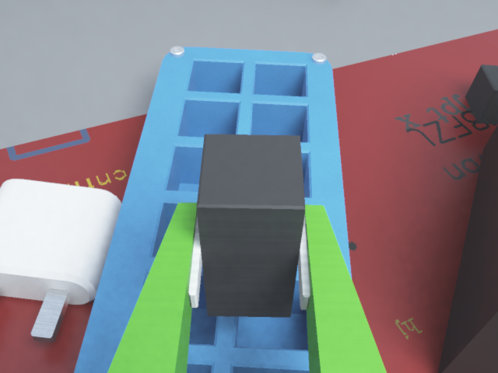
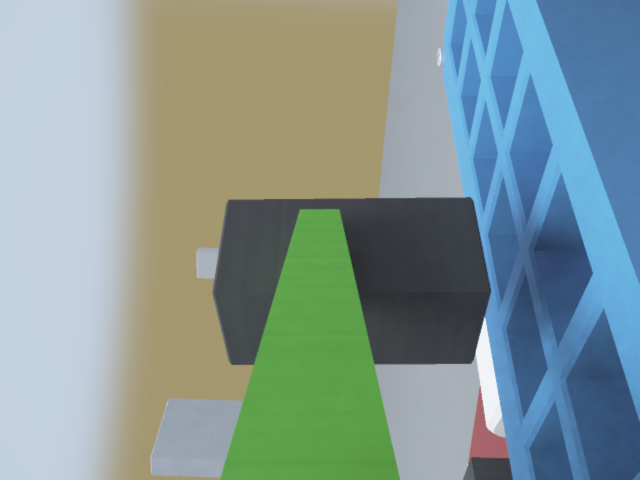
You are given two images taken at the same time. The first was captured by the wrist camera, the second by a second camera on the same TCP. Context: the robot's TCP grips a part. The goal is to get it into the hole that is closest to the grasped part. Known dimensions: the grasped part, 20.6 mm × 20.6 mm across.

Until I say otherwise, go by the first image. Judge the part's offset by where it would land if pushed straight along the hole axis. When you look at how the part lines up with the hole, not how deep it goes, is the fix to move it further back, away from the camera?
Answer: No

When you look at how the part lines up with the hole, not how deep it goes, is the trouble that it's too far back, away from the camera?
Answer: Yes

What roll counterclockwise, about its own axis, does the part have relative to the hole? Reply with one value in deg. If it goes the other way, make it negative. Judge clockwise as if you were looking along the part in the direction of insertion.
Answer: +2
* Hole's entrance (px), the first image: x=275, y=310
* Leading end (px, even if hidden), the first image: x=249, y=281
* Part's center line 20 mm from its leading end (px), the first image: x=250, y=236
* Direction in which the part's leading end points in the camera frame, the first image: [-0.01, 0.68, 0.74]
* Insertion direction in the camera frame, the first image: [-0.03, 0.67, 0.74]
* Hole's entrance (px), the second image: x=555, y=260
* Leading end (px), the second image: x=473, y=281
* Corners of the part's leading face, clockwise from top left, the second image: x=473, y=200, x=491, y=291, x=473, y=360, x=459, y=273
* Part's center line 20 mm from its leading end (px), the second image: x=358, y=281
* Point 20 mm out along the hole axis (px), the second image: x=433, y=260
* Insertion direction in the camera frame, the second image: [1.00, 0.00, -0.02]
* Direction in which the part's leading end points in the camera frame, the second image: [1.00, -0.01, -0.03]
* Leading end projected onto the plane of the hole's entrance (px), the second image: x=543, y=280
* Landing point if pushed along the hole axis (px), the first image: x=248, y=305
